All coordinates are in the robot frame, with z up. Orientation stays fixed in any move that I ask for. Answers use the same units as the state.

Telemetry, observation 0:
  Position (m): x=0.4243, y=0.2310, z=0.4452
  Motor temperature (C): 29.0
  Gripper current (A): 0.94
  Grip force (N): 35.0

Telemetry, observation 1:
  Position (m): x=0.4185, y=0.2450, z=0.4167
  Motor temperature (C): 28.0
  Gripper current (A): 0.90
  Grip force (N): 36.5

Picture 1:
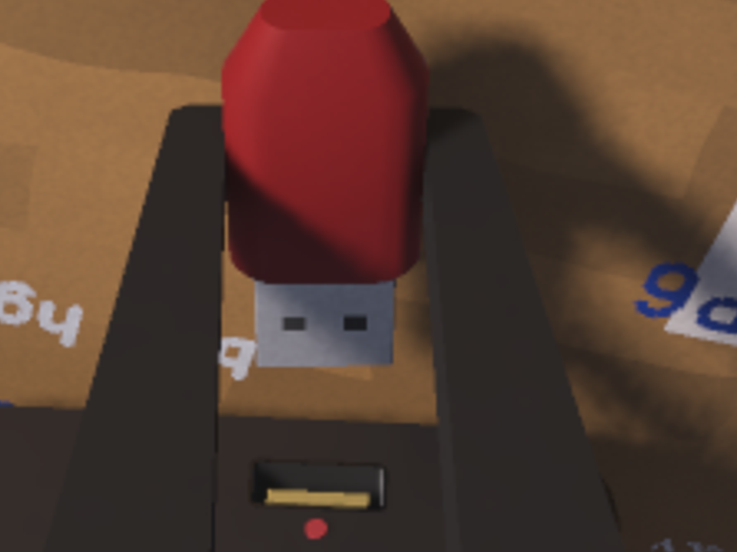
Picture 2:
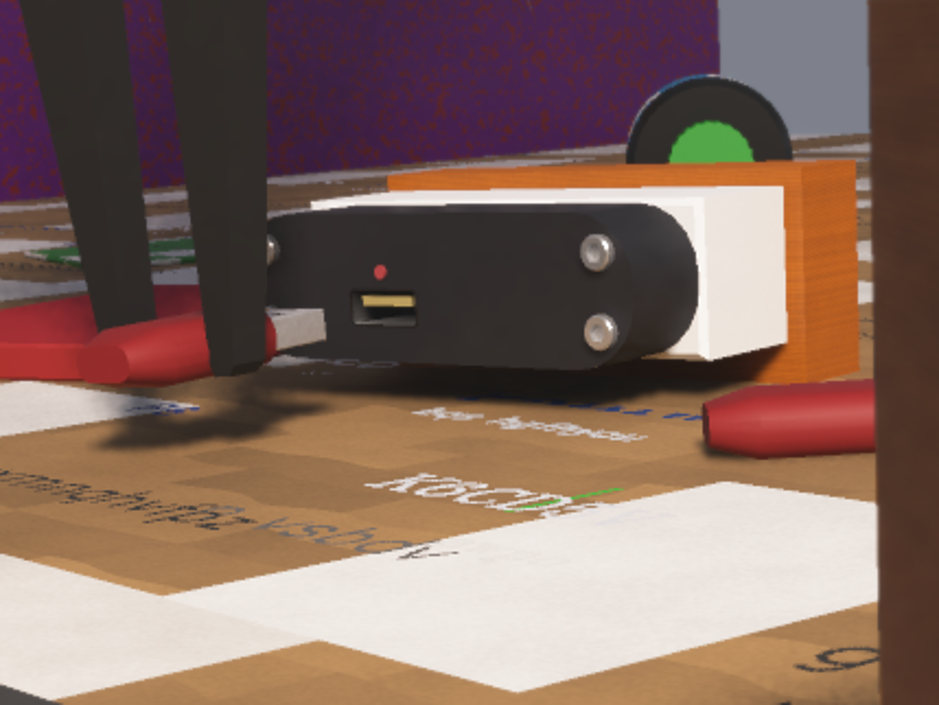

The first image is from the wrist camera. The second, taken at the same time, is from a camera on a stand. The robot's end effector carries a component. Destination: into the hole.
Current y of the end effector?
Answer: 0.2450 m
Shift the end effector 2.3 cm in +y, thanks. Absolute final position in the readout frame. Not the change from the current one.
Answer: x=0.4185, y=0.2680, z=0.4167
